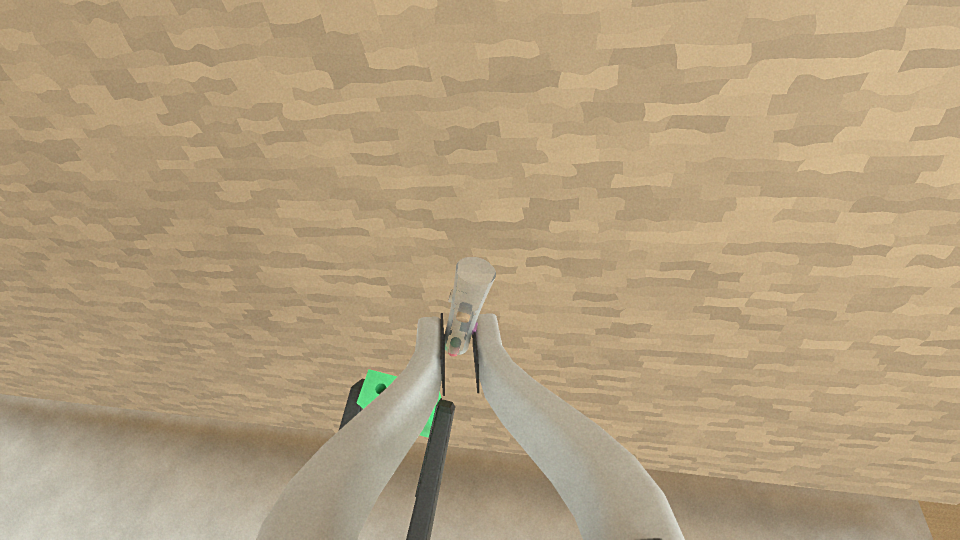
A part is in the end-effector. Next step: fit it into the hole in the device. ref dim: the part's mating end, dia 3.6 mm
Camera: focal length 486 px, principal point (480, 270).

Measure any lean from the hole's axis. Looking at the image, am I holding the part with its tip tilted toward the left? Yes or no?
Yes
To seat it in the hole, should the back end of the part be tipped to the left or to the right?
left
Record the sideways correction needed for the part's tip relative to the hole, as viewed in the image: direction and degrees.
Right, 6°
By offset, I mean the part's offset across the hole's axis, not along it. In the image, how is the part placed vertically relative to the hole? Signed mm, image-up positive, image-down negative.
+10 mm
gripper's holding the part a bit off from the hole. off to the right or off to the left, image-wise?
to the right
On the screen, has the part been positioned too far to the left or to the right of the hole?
It has been positioned too far to the right.
